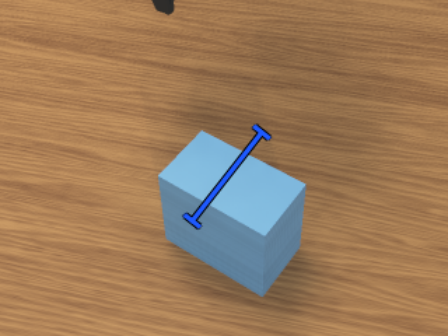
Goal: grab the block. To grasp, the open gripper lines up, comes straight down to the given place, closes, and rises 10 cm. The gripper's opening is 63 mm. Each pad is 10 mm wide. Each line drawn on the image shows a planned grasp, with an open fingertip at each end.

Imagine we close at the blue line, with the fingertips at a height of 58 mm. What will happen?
The fingers miss it, and close on air.
